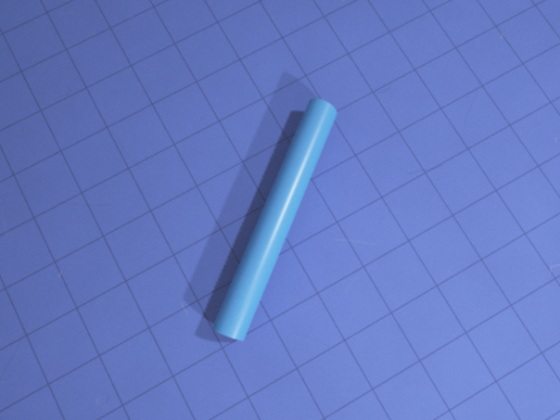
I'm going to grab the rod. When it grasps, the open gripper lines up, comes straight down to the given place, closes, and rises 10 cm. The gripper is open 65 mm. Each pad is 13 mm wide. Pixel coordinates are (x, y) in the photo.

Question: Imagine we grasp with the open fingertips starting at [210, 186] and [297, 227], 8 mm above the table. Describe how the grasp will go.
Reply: It's held firmly, and lifts cleanly.
